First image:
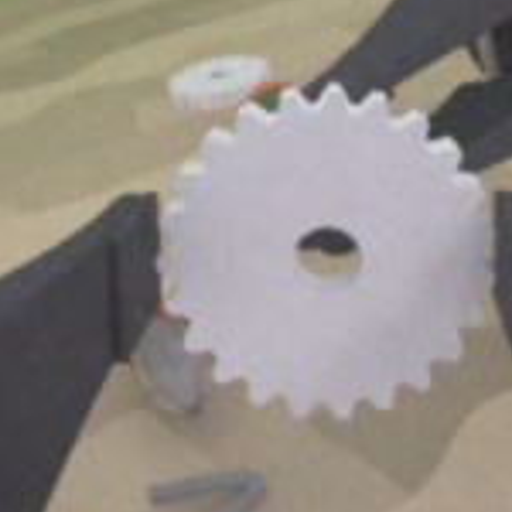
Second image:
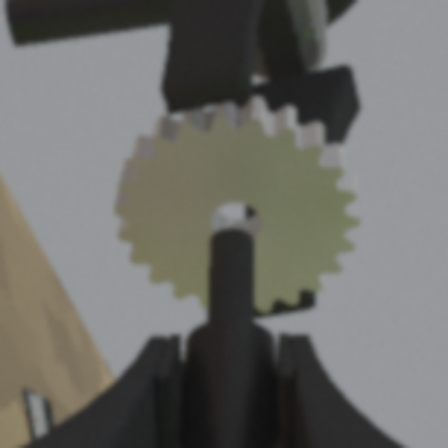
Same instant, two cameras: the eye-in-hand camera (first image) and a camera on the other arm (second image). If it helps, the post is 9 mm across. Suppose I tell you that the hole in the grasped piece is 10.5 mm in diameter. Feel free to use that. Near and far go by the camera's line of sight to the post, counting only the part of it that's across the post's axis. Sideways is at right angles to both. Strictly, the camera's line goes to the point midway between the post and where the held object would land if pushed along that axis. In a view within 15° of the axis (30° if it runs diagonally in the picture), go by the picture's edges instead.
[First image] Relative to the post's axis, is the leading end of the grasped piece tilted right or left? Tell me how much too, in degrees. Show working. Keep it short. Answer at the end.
Leading end at (328, 245)
10 mm back along its center line: (326, 264)
If it were straight, that would be at (337, 264)
The difference has a component of 9.6 px left
At about 6.83 px/mm, that's 9.6 / 6.83 = 1.4 mm
Its back end leans asin(1.4 / 10) = 8° that way, so its leading end points right
So: 8° right

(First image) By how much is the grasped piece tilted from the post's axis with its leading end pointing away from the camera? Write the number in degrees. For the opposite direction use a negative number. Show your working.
Leading end at (328, 245)
10 mm back along its center line: (326, 264)
If it were straight, that would be at (337, 264)
The difference has a component of 4.7 px closer to the camera
At about 6.42 px/mm, that's 4.7 / 6.42 = 0.7 mm
Its back end leans asin(0.7 / 10) = 4° that way, so its leading end points farther from the camera
So: +4

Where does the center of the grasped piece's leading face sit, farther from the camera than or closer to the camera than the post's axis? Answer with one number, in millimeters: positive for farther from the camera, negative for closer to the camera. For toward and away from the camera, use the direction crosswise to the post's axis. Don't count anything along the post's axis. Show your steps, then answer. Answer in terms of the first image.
The first image: leading end at (328, 245), post at (339, 233)
The second image: leading end at (236, 223), post at (232, 237)
Let g be the gap along the axis, d the offset away from the first image's camera, and s the offset to the right in the first image
s ≈ -2.5 mm
In the first image it looks 0.8 mm out along the axis: 0.32 g + 0.95 d + 0.02 s = 0.8
In the second image it looks 2.9 mm out along the axis: 0.73 g + 0.09 d + 0.67 s = 2.9
Solving: g = 6.4 mm, d = -1.3 mm
So: -1.3
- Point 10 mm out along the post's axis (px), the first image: (349, 251)
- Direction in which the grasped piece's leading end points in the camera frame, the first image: [-0.02, -0.19, 0.98]
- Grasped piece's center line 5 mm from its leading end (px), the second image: (238, 209)
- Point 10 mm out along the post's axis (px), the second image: (232, 201)
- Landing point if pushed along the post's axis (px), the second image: (236, 246)
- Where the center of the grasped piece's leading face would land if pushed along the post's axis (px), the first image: (322, 233)

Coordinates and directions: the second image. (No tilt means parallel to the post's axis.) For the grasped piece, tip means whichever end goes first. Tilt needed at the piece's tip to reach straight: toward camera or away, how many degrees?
Away, 9°
